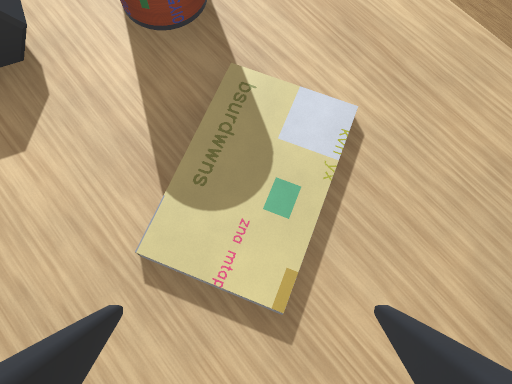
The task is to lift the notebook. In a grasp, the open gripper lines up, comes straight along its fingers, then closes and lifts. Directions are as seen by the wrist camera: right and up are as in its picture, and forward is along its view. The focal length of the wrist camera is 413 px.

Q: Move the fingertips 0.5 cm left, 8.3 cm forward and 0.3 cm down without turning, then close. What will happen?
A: It slips out as the fingers close.
